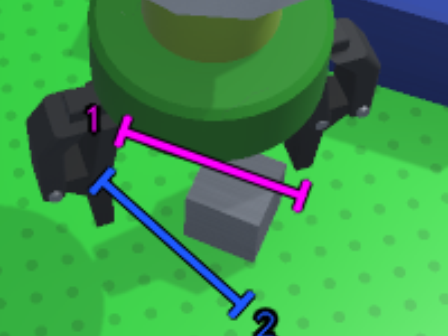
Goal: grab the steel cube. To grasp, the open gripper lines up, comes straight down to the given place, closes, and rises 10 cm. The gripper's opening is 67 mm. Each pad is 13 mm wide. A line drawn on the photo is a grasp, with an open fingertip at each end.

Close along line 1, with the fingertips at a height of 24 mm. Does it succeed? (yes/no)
yes
